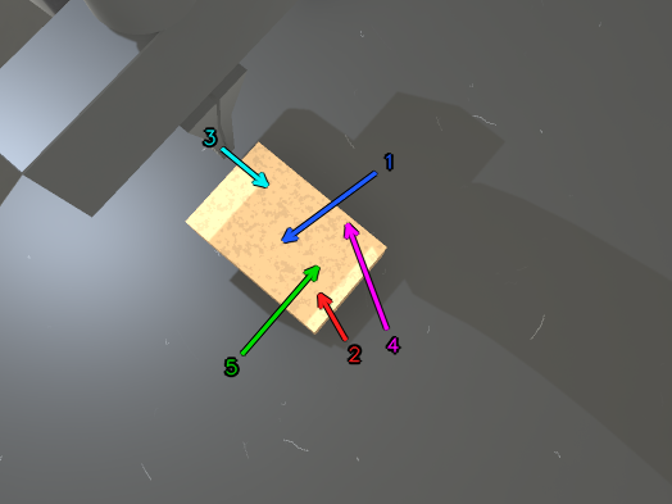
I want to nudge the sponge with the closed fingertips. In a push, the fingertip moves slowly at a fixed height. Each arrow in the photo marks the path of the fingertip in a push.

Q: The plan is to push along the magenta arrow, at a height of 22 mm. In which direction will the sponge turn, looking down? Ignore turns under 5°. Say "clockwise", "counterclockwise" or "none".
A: counterclockwise
